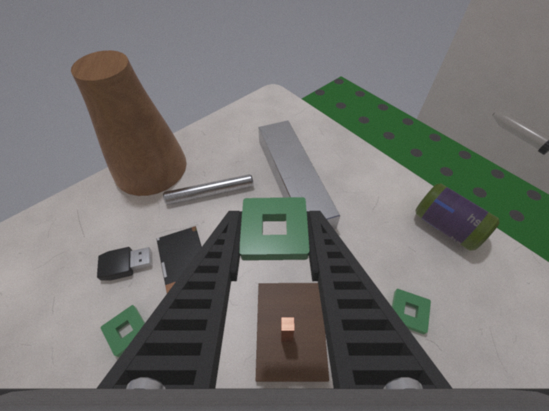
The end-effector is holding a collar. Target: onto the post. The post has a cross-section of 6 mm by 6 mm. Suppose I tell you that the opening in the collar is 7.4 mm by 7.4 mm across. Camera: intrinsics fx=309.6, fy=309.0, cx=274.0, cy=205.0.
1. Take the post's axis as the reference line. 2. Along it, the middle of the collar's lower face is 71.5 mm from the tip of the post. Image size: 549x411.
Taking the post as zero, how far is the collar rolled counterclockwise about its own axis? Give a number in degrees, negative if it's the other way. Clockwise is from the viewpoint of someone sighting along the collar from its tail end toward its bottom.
0

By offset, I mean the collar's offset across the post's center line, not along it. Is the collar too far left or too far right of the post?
left

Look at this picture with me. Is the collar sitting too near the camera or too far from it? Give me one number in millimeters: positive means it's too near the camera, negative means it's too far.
-10 mm

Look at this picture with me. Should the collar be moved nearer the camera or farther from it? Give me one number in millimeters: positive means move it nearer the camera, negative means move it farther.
+10 mm

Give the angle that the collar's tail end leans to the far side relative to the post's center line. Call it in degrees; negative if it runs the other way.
0

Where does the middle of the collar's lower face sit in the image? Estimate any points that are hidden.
(274, 231)

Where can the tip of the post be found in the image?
(287, 324)

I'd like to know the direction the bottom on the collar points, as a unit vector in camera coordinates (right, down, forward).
[0.03, 0.58, 0.82]

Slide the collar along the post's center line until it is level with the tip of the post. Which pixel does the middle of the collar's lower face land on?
(275, 303)

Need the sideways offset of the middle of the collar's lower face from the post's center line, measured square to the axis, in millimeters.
11 mm
